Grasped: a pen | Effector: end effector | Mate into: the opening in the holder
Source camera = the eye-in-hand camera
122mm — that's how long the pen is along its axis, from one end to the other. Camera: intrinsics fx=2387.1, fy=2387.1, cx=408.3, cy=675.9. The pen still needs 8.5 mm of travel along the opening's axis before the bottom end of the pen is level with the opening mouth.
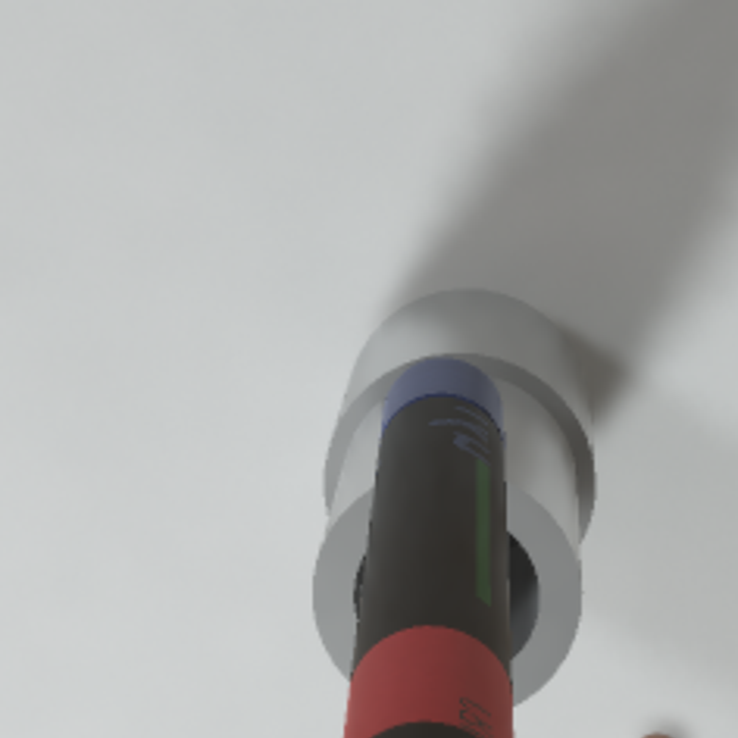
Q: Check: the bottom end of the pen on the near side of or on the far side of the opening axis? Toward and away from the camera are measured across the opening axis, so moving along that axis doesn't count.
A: near side
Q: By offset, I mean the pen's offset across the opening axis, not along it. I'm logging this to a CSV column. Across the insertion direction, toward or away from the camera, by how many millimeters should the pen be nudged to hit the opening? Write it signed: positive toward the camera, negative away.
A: -19.7
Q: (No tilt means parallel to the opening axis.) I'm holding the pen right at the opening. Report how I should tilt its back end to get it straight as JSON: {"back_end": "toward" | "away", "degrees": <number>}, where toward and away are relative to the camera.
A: {"back_end": "toward", "degrees": 2.2}
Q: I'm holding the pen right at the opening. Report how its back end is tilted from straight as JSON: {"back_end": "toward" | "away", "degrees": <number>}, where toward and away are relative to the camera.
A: {"back_end": "away", "degrees": 2.2}
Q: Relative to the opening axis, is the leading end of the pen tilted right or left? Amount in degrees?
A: left, 1.7°
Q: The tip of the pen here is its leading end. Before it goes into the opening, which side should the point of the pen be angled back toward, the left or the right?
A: It should be angled back toward the right.
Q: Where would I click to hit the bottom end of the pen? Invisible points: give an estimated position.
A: [443, 412]
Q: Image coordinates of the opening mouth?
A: [446, 597]
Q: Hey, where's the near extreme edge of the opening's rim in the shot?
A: [458, 509]
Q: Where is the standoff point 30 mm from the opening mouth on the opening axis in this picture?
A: [433, 720]
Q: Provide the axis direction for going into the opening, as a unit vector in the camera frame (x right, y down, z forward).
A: [0.05, -0.36, 0.93]
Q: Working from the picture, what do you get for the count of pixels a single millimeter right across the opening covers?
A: 10.8
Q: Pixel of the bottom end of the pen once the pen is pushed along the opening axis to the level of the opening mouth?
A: [447, 388]
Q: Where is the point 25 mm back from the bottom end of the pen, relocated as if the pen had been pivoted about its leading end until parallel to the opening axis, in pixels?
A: [431, 496]
